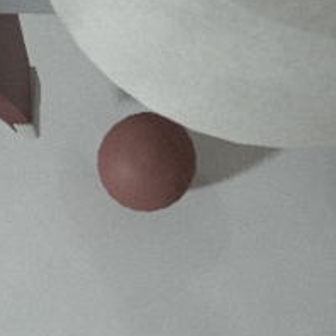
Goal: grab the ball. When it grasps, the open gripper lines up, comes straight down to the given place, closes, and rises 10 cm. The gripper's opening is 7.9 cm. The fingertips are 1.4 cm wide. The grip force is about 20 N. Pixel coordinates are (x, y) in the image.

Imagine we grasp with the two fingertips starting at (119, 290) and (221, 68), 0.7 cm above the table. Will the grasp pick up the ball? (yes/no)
yes
